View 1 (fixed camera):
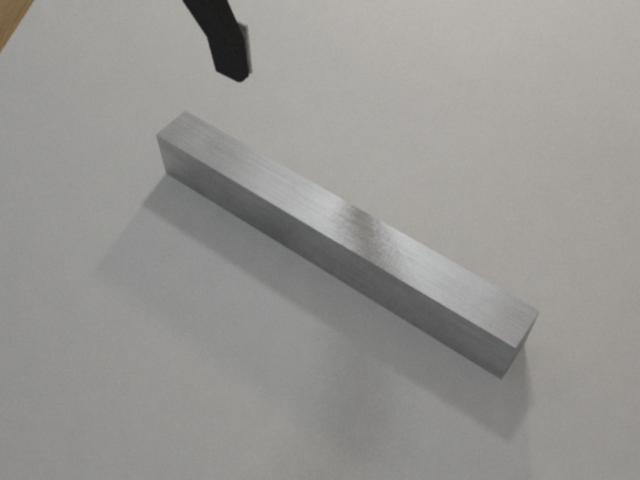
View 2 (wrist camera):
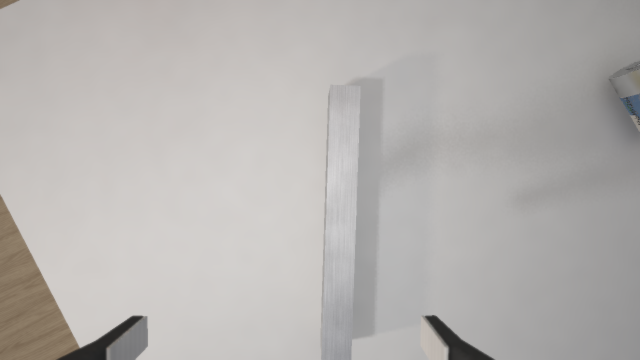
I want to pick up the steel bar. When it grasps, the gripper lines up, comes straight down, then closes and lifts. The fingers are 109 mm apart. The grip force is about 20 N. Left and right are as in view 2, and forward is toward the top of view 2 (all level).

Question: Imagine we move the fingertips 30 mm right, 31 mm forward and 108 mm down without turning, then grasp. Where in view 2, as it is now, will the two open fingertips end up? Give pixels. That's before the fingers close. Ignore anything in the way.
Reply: (267, 213) and (405, 214)

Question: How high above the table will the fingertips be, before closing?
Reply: 15 mm

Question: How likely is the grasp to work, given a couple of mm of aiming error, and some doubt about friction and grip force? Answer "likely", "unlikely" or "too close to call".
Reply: likely

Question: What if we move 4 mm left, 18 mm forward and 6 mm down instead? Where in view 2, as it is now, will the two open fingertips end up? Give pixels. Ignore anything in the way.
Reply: (145, 281) and (405, 282)
